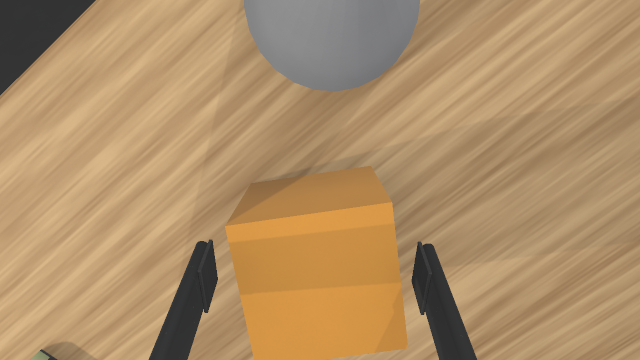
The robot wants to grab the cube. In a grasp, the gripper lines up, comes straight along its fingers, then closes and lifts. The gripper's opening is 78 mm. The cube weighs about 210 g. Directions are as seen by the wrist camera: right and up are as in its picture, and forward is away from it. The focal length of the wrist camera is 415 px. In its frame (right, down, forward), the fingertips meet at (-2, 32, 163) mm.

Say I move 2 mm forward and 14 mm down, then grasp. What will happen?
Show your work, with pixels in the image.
Open fingertips: (216, 293) and (413, 295)
Their height above the table: 56 mm
Way in: clear.
The fingers overlap it by 8 mm from their tips.
Width at the pads: 64 mm
Once gripped, the pads press on it about 10° from head-on.
Weight: about 210 g
Center of mass: (319, 255)
The pads can hold that.
Answer: It's held firmly, and lifts cleanly.

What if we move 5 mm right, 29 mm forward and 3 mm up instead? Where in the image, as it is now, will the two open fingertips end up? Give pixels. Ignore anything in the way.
(242, 240) and (411, 242)

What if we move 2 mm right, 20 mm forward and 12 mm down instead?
(232, 277) and (409, 279)

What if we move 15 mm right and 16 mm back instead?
(247, 268) and (467, 270)

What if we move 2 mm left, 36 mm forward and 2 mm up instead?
(229, 241) and (392, 242)

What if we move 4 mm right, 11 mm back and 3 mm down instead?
(218, 273) and (430, 275)

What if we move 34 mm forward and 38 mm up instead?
(233, 165) and (398, 167)
